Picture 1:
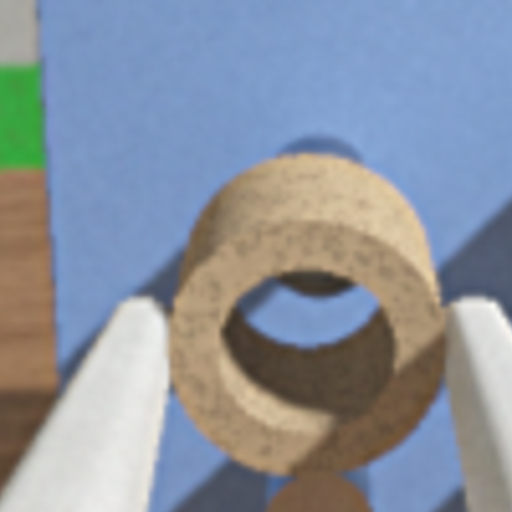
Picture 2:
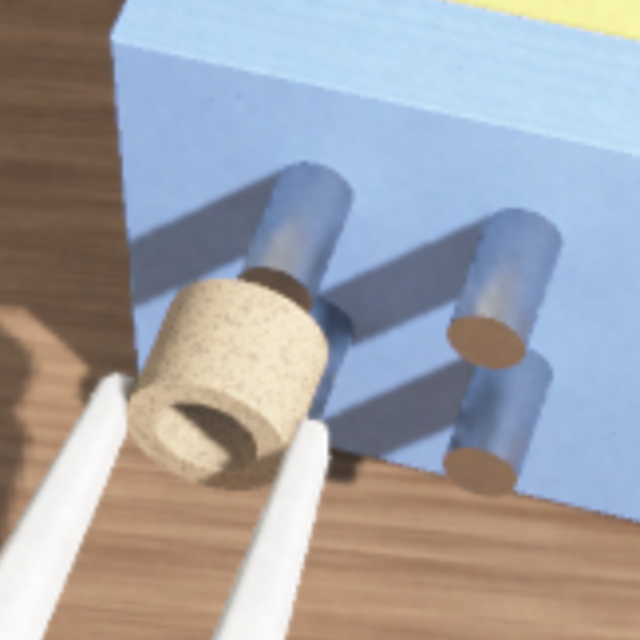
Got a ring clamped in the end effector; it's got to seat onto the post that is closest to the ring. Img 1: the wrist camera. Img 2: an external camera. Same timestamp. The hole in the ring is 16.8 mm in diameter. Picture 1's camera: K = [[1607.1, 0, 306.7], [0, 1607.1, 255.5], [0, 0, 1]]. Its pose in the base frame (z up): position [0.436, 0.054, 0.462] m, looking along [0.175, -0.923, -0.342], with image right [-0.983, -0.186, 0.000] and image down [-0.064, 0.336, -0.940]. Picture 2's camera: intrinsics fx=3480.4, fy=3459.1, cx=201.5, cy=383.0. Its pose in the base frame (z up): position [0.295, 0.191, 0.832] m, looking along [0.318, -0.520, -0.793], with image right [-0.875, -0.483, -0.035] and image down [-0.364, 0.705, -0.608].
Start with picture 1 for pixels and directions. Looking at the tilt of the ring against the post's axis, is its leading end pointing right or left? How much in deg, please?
0°
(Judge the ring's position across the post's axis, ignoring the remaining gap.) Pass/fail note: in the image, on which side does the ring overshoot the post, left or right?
Left
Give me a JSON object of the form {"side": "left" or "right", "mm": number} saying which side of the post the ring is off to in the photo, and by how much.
{"side": "left", "mm": 1}
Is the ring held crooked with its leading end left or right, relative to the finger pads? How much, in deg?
0°
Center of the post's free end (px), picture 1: [320, 245]
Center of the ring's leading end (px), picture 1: [307, 272]
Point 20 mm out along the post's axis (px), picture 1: [321, 312]
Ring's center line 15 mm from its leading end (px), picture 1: [307, 326]
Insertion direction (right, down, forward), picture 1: [0.00, -0.34, 0.94]
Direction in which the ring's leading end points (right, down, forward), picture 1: [0.00, -0.34, 0.94]
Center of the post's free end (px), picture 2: [274, 293]
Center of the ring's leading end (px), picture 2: [248, 333]
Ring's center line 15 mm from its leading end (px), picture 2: [218, 405]
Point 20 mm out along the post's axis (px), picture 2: [235, 389]
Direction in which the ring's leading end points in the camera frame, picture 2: [0.31, -0.76, 0.57]
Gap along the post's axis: 9 mm
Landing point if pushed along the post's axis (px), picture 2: [265, 291]
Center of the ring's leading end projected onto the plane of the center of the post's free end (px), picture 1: [307, 244]
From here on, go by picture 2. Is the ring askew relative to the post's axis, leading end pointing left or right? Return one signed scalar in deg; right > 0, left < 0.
0
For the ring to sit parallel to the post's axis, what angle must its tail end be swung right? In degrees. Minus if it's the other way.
0
